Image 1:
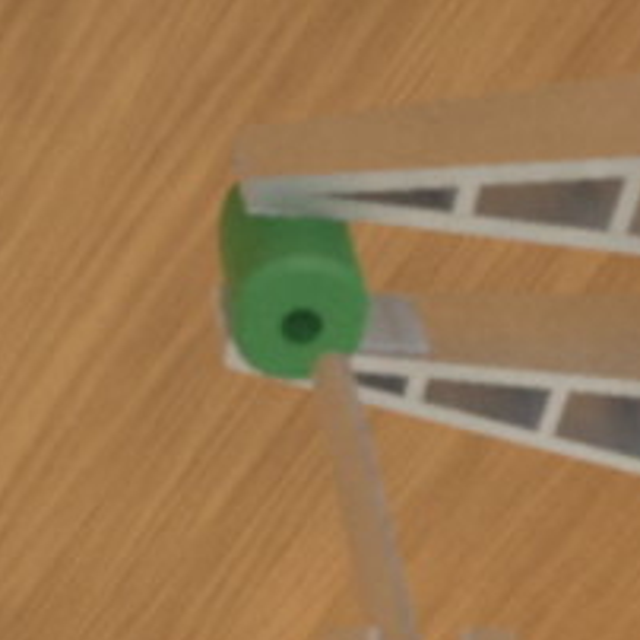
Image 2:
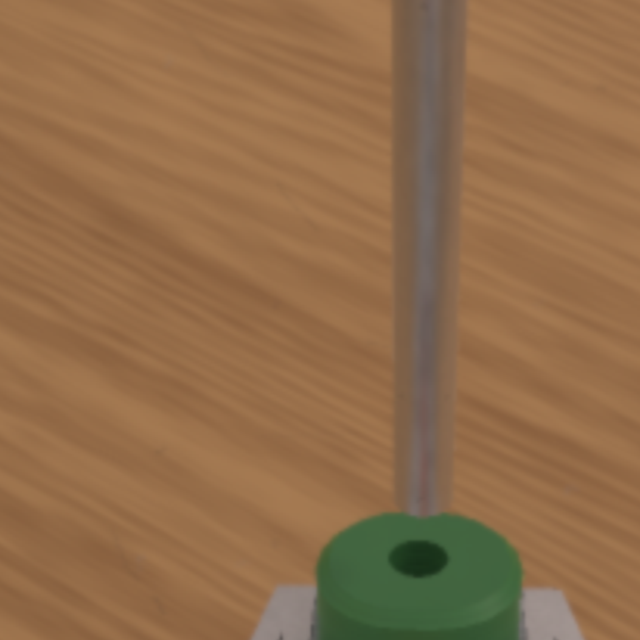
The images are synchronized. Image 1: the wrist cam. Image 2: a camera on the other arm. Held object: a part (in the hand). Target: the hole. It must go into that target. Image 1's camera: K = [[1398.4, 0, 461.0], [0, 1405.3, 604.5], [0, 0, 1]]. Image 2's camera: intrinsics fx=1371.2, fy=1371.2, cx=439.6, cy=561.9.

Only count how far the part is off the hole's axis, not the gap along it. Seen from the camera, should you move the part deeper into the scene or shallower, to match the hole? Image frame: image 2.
Deeper

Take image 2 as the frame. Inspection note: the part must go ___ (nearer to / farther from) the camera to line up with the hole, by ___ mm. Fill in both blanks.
Farther from, 2 mm
